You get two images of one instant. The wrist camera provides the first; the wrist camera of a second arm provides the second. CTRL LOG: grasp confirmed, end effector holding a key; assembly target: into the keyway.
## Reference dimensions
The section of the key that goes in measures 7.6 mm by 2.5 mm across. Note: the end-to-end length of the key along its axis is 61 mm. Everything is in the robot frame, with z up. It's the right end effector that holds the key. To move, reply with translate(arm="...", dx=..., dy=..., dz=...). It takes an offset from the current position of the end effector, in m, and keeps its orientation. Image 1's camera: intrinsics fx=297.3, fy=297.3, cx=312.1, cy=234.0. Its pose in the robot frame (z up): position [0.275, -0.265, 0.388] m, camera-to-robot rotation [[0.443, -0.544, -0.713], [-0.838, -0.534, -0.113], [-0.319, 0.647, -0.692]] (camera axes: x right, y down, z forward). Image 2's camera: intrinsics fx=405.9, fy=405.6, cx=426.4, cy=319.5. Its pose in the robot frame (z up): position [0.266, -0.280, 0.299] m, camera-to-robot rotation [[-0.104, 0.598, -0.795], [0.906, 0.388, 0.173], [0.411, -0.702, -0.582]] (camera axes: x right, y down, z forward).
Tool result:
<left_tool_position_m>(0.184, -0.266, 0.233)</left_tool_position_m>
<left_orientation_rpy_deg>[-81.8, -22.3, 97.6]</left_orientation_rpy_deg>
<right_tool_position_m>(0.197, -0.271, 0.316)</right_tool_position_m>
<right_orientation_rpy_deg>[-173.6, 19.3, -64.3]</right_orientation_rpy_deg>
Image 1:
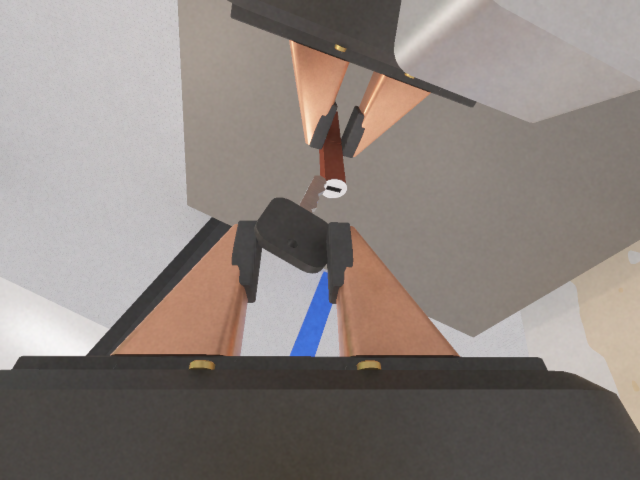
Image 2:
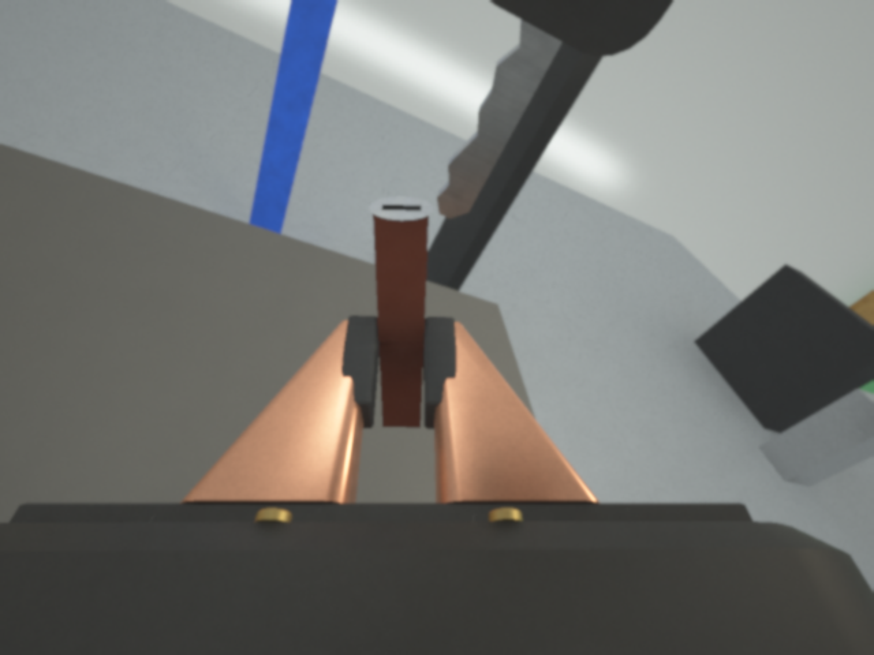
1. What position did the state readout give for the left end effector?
(0.184, -0.266, 0.233)
